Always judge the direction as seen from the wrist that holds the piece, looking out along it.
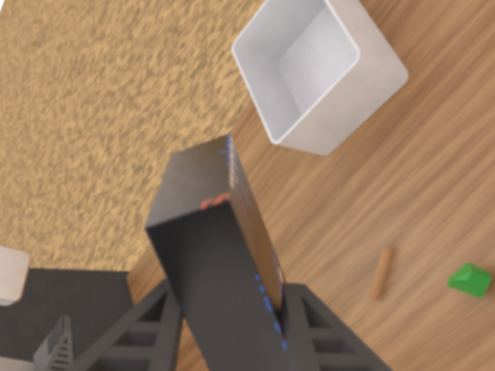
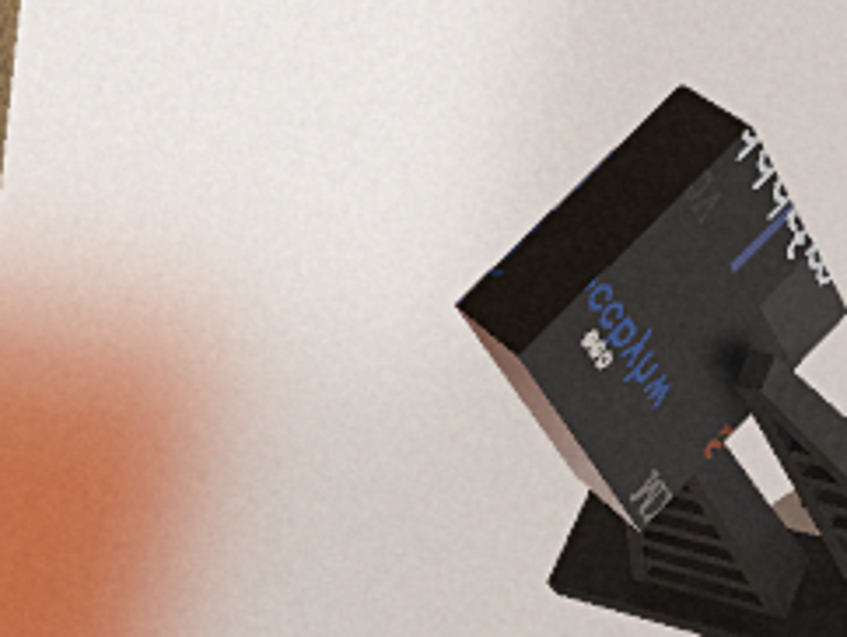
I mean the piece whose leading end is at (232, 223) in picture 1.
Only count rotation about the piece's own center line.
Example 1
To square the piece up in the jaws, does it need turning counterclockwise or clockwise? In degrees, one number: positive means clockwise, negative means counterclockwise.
23
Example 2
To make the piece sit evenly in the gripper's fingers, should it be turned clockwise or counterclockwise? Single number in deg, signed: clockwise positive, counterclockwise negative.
23
